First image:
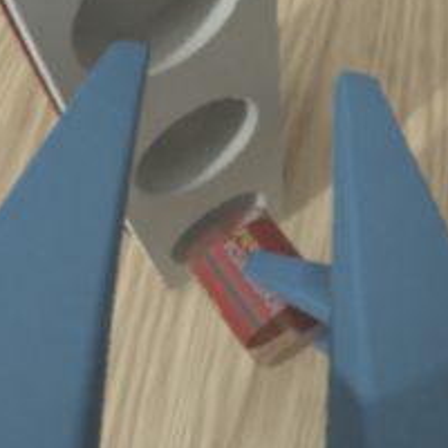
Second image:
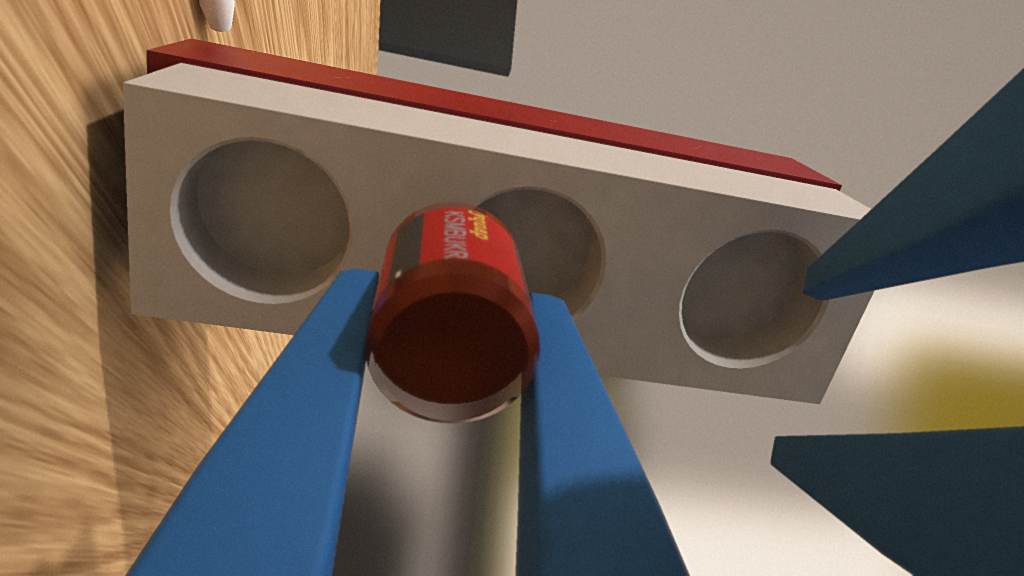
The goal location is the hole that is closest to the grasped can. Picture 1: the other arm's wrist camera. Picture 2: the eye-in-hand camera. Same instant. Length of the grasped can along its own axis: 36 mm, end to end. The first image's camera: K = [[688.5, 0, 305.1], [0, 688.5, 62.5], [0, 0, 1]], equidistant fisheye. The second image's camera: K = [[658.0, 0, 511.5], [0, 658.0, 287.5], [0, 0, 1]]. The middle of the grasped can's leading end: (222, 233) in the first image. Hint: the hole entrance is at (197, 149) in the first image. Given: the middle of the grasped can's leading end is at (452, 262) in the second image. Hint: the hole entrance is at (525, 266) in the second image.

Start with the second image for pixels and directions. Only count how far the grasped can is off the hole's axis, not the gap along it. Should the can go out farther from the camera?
Yes

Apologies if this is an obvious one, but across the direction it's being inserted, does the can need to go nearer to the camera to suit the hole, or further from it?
further

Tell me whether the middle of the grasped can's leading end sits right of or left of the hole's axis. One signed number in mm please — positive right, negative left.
-15.1

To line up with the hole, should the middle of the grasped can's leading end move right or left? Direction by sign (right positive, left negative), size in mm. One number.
+15.1

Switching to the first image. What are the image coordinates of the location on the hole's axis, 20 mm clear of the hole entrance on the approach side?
(241, 208)

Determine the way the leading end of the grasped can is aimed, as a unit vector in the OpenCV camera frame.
[-0.60, -0.66, 0.45]

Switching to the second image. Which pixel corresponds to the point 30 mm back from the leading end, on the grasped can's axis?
(453, 338)

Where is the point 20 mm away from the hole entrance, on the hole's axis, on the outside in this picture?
(535, 306)

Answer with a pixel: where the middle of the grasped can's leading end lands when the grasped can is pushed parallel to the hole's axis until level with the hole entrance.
(451, 233)

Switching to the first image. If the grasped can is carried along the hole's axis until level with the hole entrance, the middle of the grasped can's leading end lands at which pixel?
(190, 188)

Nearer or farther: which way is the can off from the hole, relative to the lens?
Farther

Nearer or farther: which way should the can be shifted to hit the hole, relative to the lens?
Nearer
